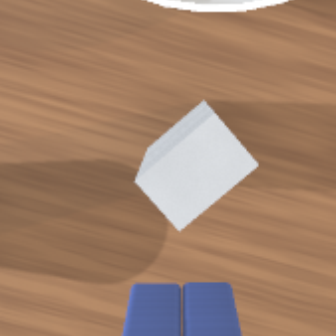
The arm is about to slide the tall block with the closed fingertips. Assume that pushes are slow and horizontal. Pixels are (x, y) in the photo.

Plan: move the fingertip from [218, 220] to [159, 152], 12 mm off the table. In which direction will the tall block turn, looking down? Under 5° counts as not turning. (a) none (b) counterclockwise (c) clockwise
c
